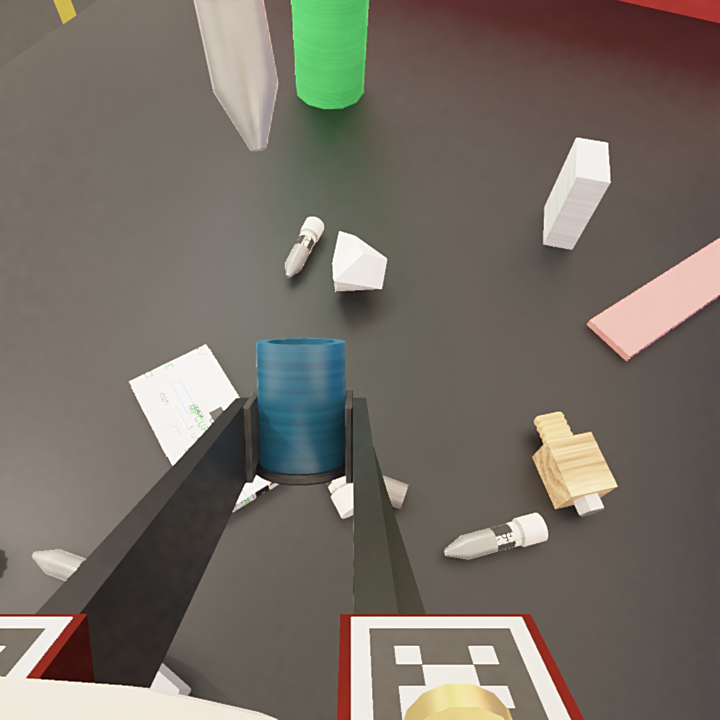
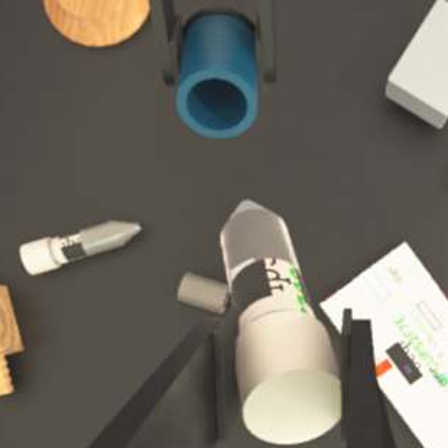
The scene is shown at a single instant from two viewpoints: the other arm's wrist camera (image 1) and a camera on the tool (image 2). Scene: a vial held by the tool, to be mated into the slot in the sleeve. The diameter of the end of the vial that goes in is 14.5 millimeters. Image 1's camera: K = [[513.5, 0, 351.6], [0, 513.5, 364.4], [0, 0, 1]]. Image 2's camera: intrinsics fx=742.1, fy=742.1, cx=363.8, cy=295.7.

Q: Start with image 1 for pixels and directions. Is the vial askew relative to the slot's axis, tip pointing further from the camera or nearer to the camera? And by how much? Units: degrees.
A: 8° further

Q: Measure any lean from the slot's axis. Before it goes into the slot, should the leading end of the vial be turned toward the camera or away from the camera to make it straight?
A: toward

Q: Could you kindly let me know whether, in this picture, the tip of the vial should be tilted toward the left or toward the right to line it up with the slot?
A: The tip should be tilted toward the left.

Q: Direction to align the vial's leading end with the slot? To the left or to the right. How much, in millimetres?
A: 9.2 mm right

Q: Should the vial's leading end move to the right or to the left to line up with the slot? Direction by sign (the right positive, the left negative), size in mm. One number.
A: 9.2
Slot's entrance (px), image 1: x=301, y=341
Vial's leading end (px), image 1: x=258, y=150
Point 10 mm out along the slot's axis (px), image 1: x=300, y=300
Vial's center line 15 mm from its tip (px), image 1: x=244, y=77
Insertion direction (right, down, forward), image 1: [0.00, 0.99, 0.13]
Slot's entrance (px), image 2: x=217, y=105
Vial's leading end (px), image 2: x=247, y=207
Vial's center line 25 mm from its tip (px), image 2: x=262, y=269
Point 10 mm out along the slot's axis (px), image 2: x=215, y=126
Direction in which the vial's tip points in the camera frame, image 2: [-0.24, -0.60, 0.76]
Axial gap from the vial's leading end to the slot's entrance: 44.1 mm
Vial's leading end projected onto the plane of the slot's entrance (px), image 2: x=250, y=99
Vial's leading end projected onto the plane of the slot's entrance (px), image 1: x=262, y=342

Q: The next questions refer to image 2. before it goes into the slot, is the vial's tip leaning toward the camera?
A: no

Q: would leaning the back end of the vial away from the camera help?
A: yes
